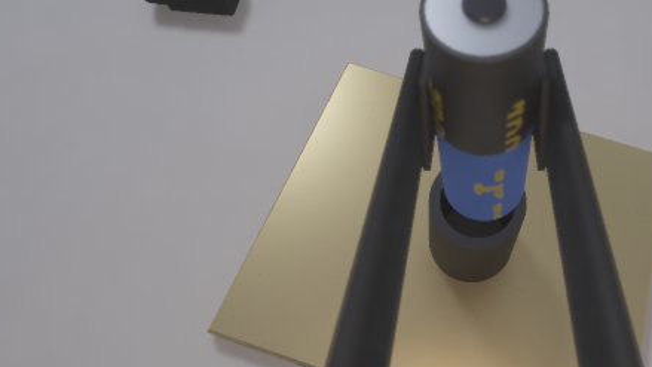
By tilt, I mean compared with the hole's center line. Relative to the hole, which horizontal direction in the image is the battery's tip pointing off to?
Right
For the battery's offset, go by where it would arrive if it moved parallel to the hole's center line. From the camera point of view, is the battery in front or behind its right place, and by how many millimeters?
In front, 3.8 mm
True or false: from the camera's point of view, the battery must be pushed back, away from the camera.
True
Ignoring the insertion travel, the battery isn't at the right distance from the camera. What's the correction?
Move it farther from the camera.
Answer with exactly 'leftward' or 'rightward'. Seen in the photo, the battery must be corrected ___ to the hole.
leftward
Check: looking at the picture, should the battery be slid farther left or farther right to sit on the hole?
Farther left
